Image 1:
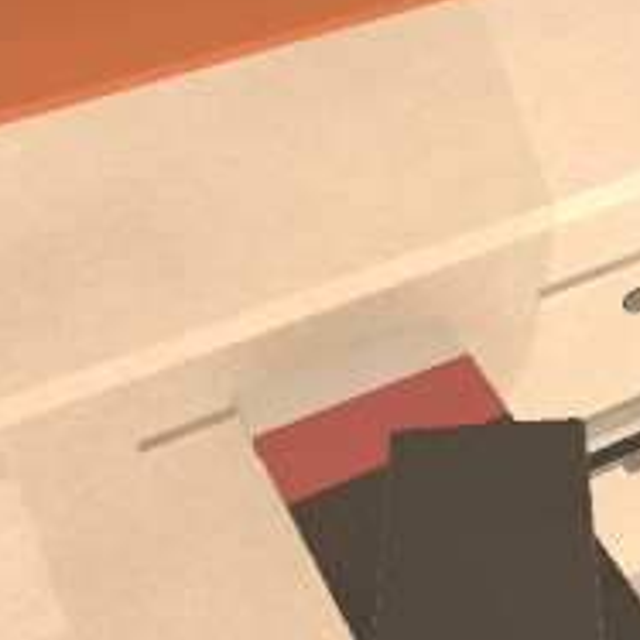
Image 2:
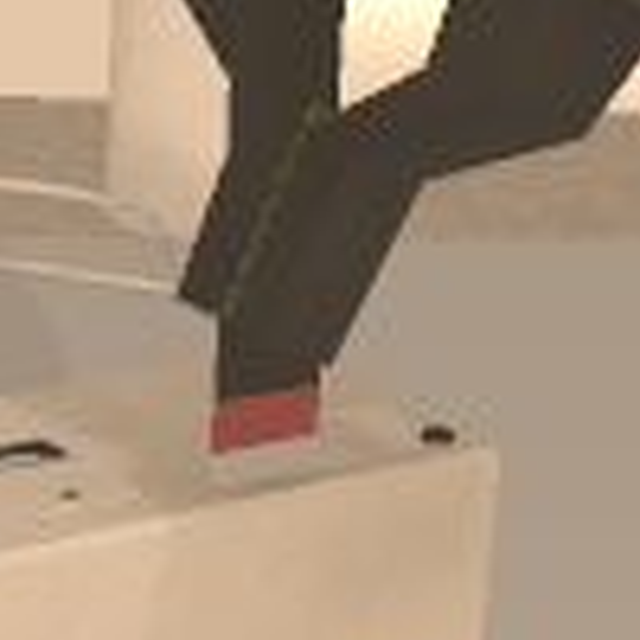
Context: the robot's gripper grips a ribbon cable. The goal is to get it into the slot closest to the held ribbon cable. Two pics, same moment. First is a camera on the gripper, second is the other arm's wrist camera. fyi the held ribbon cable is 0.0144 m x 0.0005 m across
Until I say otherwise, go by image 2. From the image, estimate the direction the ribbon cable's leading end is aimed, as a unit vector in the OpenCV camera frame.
[-0.09, 0.91, 0.41]
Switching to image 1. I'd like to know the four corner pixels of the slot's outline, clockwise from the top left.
(141, 444), (369, 357), (371, 368), (144, 455)
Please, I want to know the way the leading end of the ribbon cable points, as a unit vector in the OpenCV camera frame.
[-0.52, -0.52, 0.68]
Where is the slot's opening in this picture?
(260, 404)
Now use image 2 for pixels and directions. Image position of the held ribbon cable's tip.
(262, 476)
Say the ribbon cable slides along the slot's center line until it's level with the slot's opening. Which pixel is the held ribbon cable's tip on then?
(262, 477)
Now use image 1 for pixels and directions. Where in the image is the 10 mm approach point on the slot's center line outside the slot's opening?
(317, 511)
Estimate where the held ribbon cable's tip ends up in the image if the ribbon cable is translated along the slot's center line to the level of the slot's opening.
(339, 356)
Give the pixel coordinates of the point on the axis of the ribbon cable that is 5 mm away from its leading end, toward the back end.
(370, 406)
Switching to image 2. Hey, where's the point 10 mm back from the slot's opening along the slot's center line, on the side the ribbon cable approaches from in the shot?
(298, 383)
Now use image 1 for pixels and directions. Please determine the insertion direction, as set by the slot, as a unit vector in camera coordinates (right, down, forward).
[-0.52, -0.52, 0.68]
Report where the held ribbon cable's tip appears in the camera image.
(340, 357)
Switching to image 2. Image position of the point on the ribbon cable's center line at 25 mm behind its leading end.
(275, 262)
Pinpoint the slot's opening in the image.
(292, 465)
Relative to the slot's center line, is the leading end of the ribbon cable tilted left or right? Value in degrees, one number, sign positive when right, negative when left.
+0.1
